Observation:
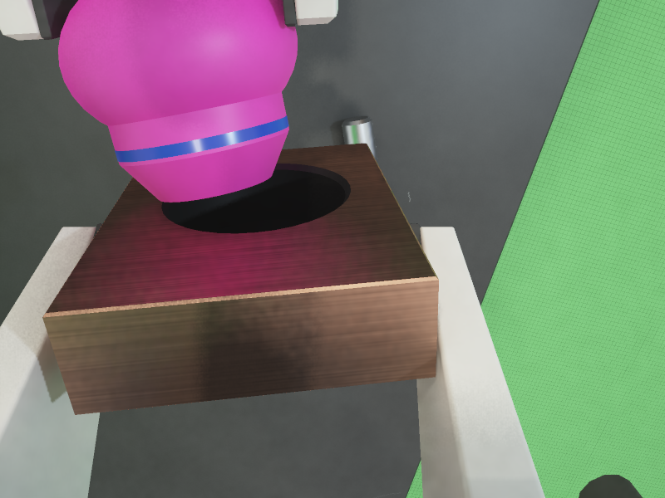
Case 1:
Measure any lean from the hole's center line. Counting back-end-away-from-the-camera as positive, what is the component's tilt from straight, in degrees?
10 degrees
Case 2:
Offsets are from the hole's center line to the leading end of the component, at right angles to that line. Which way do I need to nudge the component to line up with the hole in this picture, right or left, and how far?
Right, 7.0 mm
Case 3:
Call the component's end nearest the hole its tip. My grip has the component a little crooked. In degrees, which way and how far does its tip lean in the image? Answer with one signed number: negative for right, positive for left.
-5°
